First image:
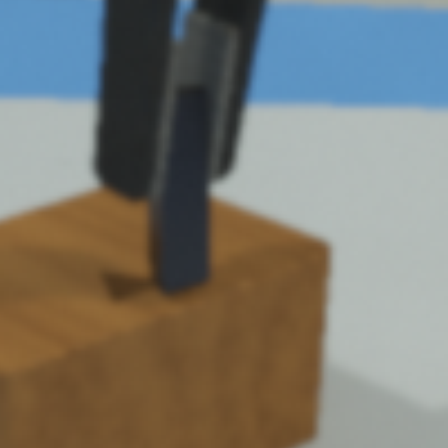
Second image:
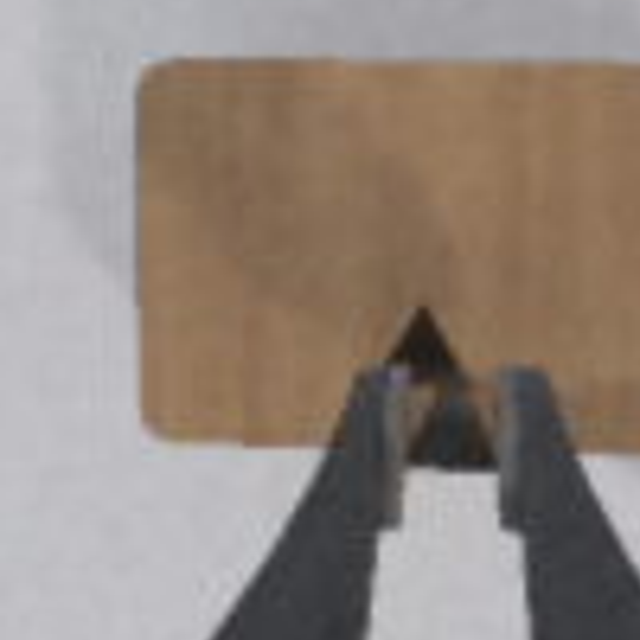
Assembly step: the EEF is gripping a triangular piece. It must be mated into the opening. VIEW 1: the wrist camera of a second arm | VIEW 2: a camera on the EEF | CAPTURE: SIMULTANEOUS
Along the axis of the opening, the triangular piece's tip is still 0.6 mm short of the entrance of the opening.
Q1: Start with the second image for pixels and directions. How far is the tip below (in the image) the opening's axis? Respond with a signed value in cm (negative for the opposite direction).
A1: +0.57
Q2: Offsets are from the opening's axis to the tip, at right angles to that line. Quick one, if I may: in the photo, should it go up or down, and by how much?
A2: Up, 5.7 mm
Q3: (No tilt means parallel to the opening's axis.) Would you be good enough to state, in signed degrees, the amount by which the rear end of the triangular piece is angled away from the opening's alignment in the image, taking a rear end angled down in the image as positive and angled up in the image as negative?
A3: -7.0°
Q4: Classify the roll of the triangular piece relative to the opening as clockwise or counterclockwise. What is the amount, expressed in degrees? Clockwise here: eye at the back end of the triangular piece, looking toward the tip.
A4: 0.0°
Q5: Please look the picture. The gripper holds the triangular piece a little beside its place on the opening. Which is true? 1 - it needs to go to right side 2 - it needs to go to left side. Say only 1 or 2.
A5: 2
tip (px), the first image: [174, 287]
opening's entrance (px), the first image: [128, 284]
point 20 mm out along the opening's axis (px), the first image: [130, 139]
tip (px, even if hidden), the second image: [451, 414]
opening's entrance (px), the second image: [422, 358]
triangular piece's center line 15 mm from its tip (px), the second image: [451, 430]
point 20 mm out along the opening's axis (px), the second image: [405, 399]
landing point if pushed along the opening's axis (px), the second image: [452, 413]
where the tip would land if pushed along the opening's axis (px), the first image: [174, 291]
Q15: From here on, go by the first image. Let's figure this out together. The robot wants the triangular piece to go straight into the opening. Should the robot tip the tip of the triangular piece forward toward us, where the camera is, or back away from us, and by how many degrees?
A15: Back away from us, 7.4 degrees.
